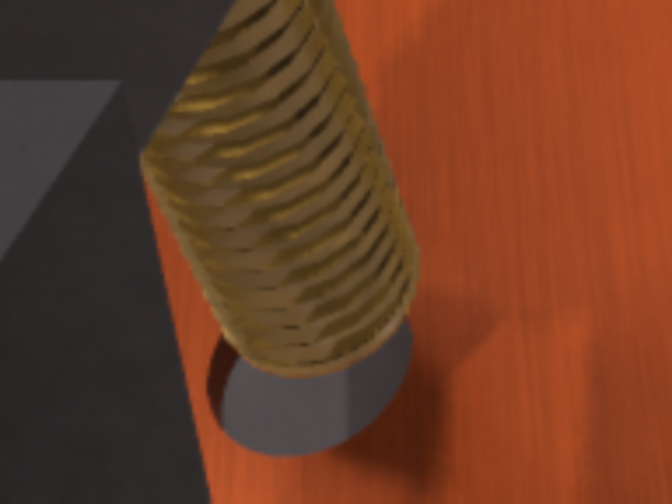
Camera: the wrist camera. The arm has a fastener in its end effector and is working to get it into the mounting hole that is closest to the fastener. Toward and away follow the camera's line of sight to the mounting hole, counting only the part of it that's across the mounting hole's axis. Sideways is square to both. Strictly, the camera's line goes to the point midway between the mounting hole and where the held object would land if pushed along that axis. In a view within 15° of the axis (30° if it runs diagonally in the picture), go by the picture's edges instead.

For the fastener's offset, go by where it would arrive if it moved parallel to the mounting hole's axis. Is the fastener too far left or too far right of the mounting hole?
right
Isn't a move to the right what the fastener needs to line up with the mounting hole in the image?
No
